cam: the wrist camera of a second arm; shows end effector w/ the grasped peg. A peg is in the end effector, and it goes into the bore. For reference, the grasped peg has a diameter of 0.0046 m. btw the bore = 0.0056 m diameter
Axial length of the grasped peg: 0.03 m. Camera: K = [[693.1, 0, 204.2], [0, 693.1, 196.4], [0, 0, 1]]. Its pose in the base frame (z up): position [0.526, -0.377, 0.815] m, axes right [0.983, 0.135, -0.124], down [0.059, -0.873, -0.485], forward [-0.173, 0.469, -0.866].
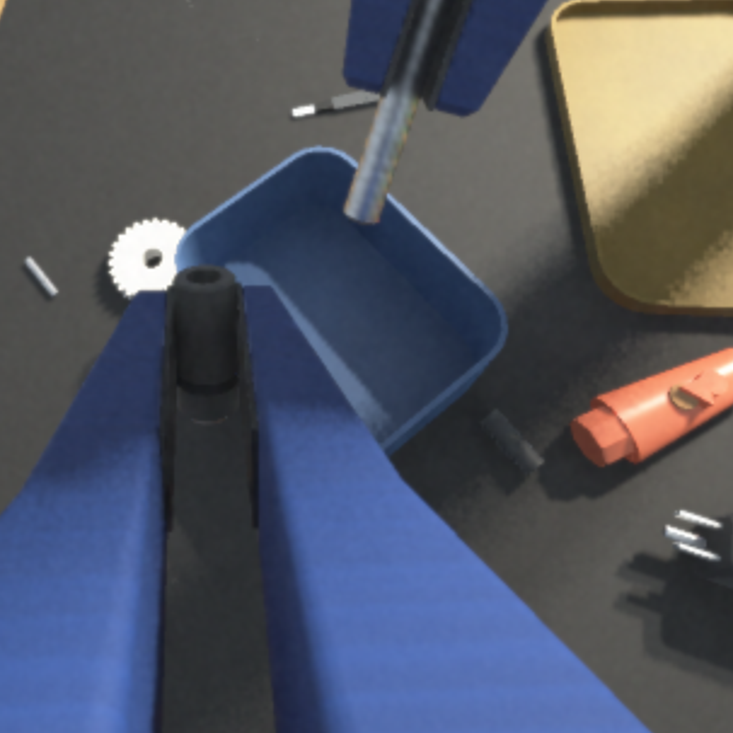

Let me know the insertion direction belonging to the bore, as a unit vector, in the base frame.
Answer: [0.04, -0.70, -0.71]
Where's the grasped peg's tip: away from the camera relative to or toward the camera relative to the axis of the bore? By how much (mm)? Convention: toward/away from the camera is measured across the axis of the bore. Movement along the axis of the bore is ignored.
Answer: toward, 9 mm
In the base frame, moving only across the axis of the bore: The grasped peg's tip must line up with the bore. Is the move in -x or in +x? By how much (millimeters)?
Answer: -x, 22 mm
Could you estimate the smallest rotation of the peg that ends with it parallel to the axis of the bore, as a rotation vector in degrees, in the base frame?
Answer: [-1, -11, 11]
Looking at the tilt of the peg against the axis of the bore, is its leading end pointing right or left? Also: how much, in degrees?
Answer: left, 15°
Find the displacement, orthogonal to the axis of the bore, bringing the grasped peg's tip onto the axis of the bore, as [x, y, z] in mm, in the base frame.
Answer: [-22.5, 4.4, -5.5]
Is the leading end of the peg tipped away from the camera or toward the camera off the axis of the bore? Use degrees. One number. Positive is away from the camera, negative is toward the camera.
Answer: 2
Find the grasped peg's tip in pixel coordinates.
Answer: [359, 219]
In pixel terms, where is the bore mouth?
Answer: [204, 276]
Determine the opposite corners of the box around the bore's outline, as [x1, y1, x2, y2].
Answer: [185, 269, 222, 283]
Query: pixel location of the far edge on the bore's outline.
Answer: [205, 269]
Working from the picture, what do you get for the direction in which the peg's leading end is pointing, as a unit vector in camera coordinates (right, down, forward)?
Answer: [-0.23, 0.91, 0.34]
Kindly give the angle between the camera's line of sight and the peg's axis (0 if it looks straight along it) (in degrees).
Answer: 72°
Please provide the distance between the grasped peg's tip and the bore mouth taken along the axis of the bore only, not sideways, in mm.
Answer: 12 mm
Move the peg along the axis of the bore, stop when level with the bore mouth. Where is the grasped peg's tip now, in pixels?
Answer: [356, 303]
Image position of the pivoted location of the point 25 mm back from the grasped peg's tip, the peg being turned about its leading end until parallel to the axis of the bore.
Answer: [366, 23]
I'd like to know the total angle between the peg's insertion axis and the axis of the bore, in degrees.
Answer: 15°
